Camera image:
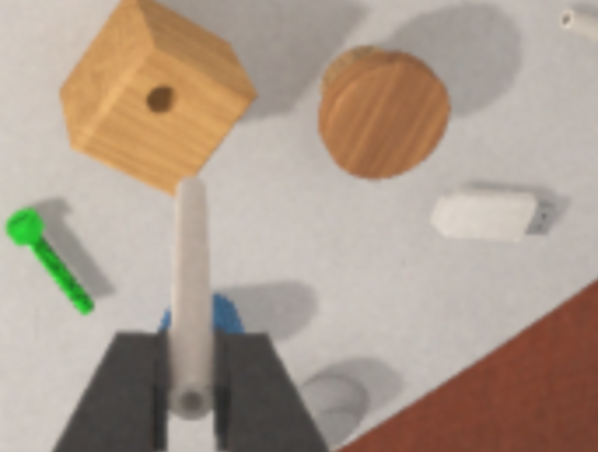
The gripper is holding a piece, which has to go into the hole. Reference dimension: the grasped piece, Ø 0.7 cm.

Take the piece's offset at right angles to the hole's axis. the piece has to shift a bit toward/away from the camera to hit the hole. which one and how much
toward, 4 mm

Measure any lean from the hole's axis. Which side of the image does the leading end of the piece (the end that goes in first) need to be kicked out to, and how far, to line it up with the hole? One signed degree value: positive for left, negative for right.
6.9°

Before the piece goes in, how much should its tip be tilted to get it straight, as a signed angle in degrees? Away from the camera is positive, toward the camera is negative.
-17.9°

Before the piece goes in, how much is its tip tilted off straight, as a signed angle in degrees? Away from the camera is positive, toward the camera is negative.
+17.9°

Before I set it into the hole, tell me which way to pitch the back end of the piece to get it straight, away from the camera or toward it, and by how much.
Away from the camera by 17.9°
